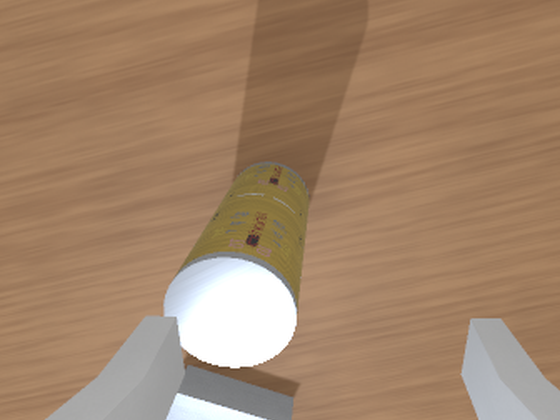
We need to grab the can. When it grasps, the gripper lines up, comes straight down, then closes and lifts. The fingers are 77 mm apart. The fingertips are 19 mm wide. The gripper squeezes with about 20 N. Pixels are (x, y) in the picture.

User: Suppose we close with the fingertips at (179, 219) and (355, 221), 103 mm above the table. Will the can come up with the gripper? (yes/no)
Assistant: no
